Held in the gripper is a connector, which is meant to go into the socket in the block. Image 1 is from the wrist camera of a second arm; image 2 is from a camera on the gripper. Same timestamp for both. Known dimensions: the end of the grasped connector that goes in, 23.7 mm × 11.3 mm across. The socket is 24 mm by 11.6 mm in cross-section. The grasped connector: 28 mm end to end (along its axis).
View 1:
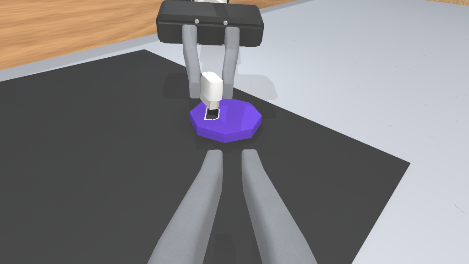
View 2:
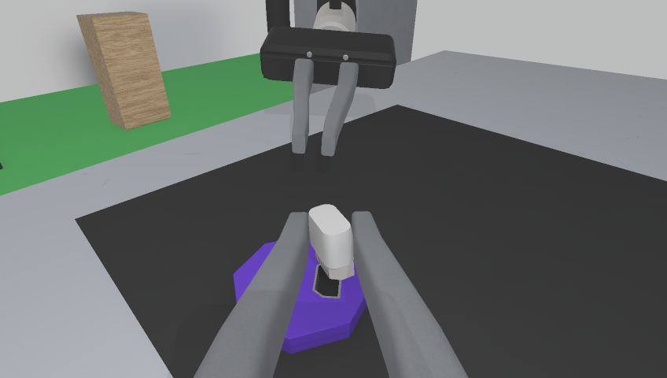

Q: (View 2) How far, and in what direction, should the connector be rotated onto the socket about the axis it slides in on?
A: 30 degrees clockwise

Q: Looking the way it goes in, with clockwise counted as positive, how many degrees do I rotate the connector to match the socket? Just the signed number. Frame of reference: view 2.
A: +30

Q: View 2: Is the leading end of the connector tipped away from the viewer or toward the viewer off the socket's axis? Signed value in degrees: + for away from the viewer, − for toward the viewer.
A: -1

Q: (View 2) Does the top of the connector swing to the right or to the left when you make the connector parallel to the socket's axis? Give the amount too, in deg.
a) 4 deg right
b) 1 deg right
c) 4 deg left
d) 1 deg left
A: a

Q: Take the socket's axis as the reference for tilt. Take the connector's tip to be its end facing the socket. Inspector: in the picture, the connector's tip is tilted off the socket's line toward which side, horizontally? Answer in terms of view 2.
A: Right

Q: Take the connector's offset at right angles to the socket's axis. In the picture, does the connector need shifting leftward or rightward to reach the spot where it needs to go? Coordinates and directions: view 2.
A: It needs shifting leftward.

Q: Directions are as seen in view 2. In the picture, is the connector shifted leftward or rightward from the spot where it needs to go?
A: It's shifted rightward.
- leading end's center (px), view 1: (209, 103)
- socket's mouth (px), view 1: (212, 113)
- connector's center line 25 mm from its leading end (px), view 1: (211, 79)
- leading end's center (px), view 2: (333, 264)
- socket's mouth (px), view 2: (328, 278)
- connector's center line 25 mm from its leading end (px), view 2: (329, 223)
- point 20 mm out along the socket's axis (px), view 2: (327, 247)
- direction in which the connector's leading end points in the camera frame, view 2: [0.07, 0.86, 0.50]
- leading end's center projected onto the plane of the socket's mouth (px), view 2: (333, 279)
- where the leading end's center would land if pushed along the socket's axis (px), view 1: (209, 112)
